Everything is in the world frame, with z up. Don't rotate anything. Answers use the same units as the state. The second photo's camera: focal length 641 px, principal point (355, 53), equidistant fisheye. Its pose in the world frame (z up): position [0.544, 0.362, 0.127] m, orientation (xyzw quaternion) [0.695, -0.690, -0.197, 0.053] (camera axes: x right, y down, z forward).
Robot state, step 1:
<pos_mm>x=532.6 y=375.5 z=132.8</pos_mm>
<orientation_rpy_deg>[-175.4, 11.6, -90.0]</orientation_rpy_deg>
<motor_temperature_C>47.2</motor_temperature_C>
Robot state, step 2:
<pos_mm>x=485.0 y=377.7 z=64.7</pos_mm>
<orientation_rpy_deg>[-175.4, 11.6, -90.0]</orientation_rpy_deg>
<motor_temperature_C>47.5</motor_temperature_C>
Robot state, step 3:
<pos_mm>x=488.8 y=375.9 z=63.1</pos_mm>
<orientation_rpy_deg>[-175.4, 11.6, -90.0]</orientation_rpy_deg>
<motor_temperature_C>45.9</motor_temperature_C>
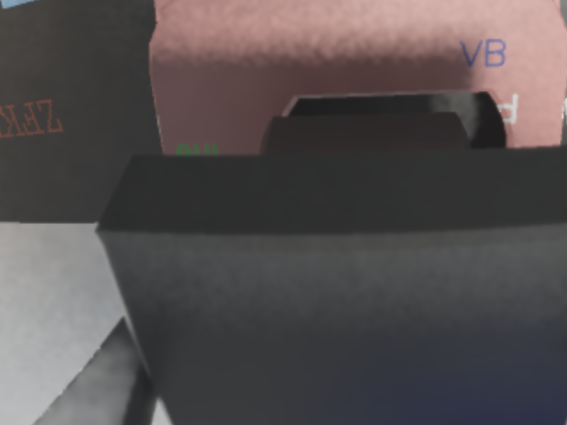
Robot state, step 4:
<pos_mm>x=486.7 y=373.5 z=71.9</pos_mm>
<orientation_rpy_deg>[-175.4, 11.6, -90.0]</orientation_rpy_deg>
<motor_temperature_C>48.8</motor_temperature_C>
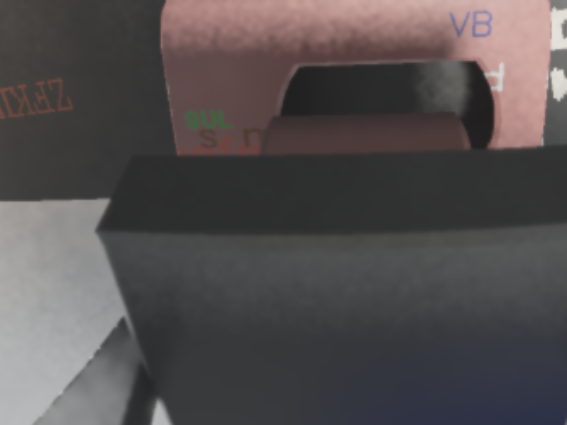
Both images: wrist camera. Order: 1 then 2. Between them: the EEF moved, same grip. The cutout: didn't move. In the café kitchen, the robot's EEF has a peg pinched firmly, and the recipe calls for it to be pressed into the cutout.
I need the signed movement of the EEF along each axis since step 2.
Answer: x=1.7 y=-4.2 z=7.2
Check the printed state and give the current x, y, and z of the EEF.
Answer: x=486.7 y=373.5 z=71.9
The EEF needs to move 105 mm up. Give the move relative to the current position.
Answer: x=0.0 y=0.0 z=105.0
